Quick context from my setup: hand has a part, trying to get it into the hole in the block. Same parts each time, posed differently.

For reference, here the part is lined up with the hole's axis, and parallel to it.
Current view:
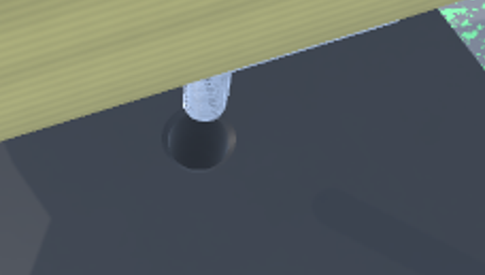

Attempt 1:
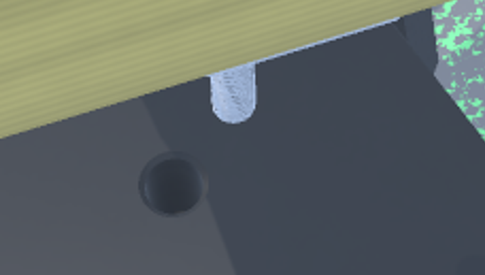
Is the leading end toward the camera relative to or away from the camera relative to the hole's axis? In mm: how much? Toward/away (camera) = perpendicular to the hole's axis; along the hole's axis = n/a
away, 1.2 mm
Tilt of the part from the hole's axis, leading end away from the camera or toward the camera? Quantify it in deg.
toward, 2.2°
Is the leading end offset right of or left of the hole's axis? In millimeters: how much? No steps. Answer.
right, 4.8 mm
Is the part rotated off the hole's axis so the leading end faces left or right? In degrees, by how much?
right, 0.8°

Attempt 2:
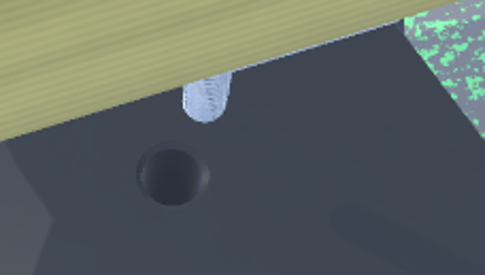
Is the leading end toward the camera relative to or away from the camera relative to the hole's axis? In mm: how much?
away, 2.6 mm
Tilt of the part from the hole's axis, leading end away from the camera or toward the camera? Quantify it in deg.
toward, 0.1°
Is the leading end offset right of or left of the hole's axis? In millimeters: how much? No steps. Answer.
right, 1.5 mm
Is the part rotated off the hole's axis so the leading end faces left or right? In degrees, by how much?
0.0°
